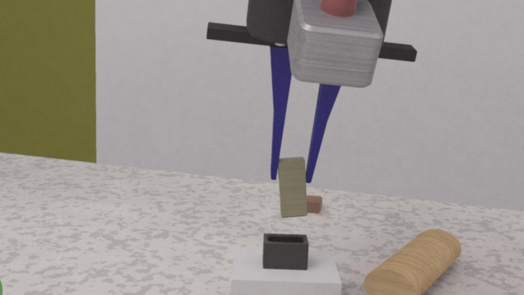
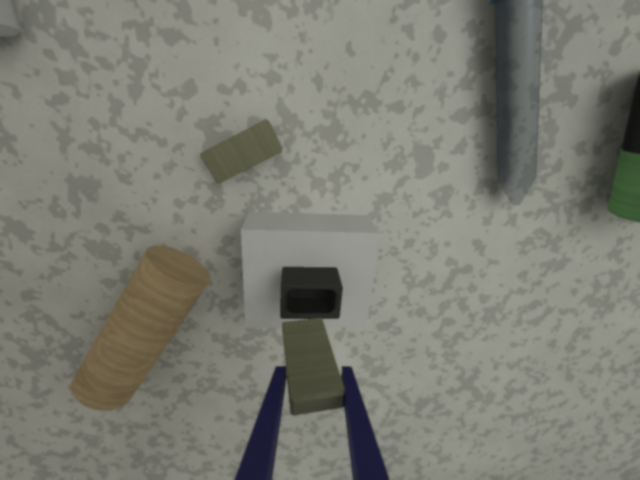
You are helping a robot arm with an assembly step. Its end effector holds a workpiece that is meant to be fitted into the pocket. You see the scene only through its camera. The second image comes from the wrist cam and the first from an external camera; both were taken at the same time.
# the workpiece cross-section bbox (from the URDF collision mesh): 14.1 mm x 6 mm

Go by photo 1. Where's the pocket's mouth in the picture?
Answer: [285, 238]
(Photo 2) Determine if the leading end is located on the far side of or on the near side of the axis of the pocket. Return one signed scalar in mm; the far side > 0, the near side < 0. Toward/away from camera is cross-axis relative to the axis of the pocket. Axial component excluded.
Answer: 0
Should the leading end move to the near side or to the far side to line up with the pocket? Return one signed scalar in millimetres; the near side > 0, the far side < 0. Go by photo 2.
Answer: 0
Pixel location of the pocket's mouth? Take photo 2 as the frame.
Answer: [311, 303]
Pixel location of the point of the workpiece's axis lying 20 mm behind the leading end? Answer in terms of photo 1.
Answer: [292, 180]
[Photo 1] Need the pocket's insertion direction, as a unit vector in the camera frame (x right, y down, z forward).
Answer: [-0.04, 0.98, 0.19]
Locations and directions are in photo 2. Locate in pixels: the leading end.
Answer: [302, 325]
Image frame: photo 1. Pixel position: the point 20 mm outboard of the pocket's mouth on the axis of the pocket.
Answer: [287, 202]
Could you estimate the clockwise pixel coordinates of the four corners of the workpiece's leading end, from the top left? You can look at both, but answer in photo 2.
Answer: [283, 322], [320, 318], [320, 328], [284, 332]
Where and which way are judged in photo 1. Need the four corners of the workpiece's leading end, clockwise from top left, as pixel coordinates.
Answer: [281, 215], [305, 213], [306, 216], [282, 218]
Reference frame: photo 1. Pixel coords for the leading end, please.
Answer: [294, 215]
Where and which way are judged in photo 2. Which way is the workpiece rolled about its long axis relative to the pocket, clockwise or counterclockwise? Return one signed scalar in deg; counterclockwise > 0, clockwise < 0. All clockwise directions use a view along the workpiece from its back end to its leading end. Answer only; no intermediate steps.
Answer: +3
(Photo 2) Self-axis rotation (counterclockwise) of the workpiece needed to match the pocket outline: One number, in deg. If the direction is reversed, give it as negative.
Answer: -3
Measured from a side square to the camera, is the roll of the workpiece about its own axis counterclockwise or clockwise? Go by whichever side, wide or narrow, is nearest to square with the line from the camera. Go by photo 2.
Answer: clockwise
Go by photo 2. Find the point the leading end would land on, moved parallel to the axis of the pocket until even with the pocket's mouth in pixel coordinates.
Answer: [301, 303]
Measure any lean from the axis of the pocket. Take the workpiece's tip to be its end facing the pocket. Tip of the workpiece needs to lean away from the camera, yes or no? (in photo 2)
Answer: No
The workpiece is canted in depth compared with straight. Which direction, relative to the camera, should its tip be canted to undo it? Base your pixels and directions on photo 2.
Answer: Toward the camera
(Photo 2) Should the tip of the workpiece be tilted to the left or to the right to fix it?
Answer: The tip should be tilted to the right.
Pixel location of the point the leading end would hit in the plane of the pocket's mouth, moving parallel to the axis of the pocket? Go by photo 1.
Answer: [292, 238]
